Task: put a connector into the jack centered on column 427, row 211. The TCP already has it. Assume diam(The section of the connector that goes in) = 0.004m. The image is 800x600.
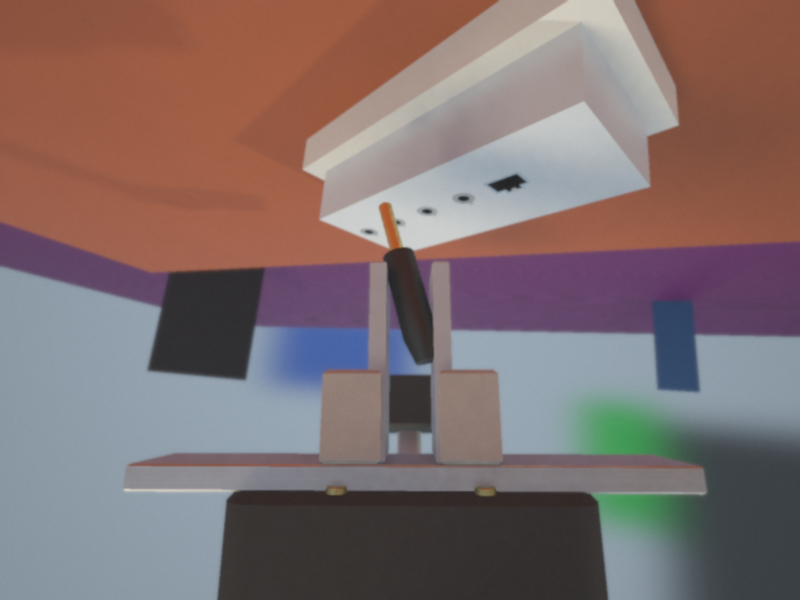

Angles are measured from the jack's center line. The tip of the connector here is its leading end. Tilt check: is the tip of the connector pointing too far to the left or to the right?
left
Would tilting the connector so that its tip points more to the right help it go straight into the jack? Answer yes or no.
yes
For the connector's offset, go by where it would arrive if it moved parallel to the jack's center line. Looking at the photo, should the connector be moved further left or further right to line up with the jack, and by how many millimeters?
Further right, 15.3 mm
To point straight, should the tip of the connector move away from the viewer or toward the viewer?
toward
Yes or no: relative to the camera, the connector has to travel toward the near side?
No
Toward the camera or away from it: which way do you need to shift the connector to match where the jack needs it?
Away
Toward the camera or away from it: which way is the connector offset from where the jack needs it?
Toward
